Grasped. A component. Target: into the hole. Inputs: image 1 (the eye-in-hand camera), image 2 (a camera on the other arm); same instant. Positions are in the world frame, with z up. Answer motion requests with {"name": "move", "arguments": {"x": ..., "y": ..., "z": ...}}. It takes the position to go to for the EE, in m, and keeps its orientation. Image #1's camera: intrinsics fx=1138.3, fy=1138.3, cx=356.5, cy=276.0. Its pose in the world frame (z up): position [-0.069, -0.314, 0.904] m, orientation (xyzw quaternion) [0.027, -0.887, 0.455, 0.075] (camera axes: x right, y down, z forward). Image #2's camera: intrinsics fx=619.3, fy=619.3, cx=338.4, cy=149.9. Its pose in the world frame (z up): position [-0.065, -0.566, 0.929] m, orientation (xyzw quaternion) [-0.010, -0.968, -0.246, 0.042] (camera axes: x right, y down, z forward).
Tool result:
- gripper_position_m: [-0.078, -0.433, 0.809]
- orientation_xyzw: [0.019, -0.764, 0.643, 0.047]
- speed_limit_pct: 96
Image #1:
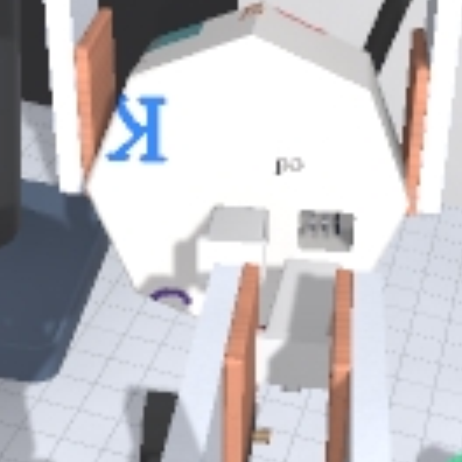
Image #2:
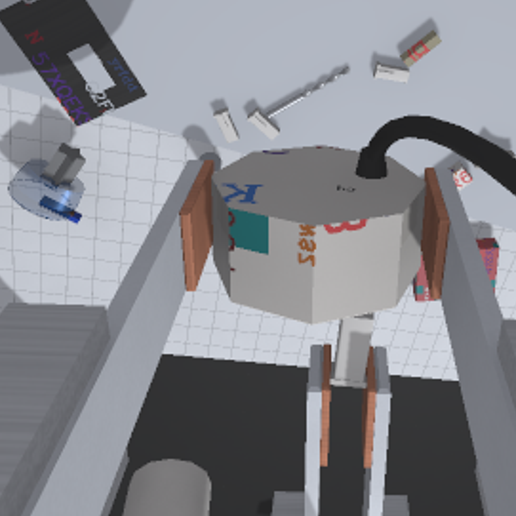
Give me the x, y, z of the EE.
[-0.078, -0.433, 0.809]

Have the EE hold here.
{"name": "move", "arguments": {"x": -0.078, "y": -0.433, "z": 0.809}}

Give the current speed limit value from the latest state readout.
96%

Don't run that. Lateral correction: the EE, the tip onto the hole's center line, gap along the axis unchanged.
{"name": "move", "arguments": {"x": -0.079, "y": -0.433, "z": 0.810}}
